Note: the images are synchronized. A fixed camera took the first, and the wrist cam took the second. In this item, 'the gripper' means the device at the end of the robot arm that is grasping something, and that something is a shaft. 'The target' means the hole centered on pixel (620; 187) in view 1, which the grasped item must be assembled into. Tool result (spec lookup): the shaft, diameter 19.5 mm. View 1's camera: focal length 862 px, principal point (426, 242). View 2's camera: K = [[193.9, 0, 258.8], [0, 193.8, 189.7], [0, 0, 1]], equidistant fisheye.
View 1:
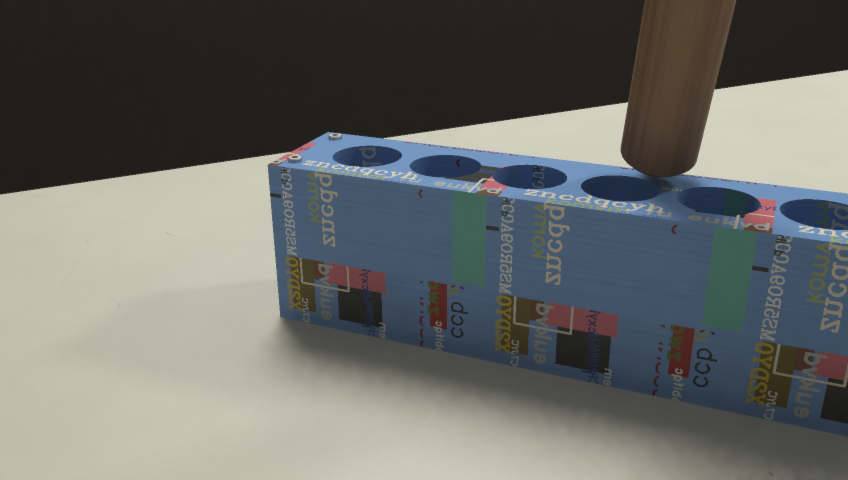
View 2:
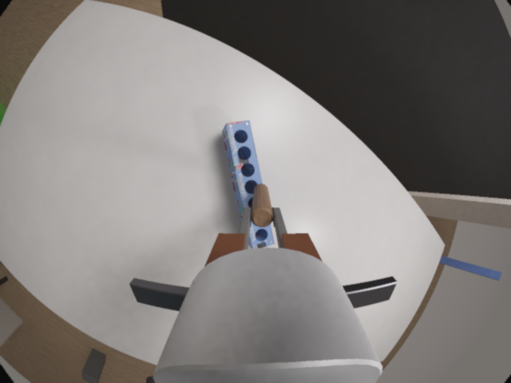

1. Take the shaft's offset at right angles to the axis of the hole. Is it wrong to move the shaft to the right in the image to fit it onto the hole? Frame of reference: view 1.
Yes
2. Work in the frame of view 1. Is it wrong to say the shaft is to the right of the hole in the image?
No
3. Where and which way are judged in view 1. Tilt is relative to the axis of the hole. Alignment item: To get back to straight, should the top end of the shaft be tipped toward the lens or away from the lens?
The top end should be tipped 20° away from the lens.
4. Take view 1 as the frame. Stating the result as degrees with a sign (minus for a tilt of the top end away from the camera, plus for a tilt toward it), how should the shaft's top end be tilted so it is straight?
-20°
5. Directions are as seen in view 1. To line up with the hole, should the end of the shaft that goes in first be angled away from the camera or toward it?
toward
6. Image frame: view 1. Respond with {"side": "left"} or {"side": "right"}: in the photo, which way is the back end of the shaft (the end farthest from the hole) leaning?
{"side": "right"}
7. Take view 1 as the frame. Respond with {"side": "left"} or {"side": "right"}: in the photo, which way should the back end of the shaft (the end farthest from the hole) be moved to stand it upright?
{"side": "left"}
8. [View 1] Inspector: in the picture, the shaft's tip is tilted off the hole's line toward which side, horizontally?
Left
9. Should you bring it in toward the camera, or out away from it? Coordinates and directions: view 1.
In toward the camera
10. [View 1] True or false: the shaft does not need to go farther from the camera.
True
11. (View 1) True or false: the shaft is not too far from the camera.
False
